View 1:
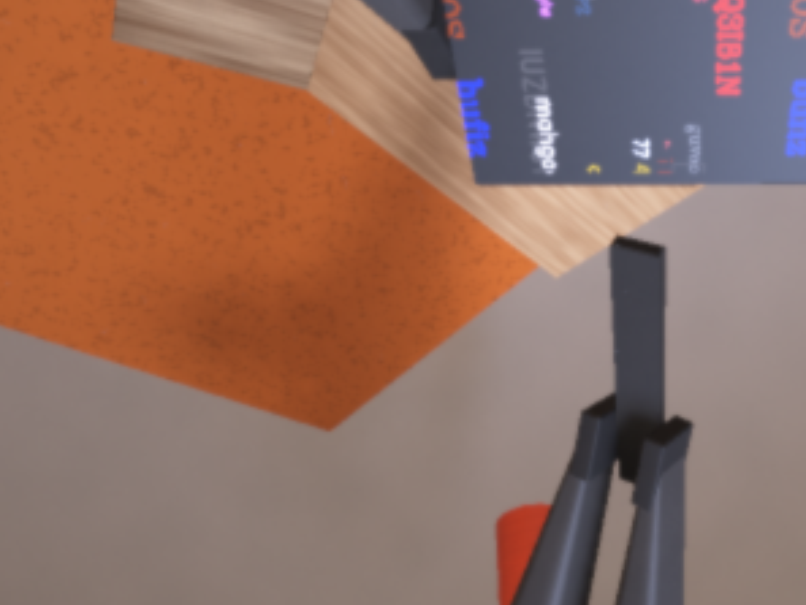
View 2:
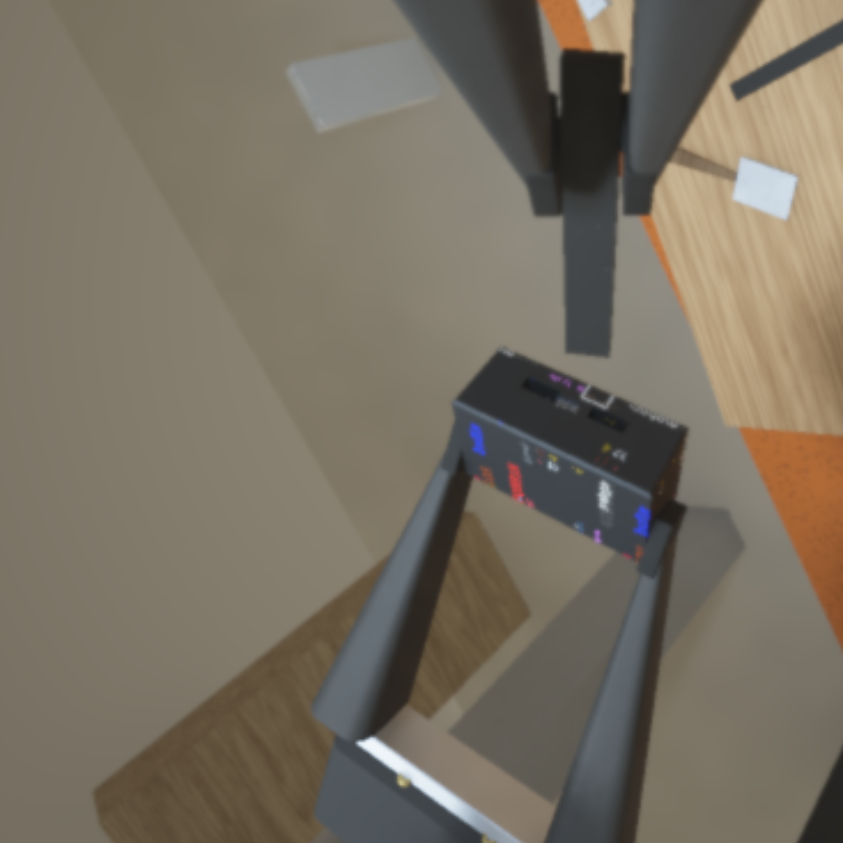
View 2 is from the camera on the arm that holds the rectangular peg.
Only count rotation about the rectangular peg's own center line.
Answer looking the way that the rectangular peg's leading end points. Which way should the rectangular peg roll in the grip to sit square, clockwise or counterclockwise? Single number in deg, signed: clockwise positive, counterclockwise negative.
-8

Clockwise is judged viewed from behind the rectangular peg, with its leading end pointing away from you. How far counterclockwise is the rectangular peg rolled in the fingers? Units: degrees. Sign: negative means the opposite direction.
-8
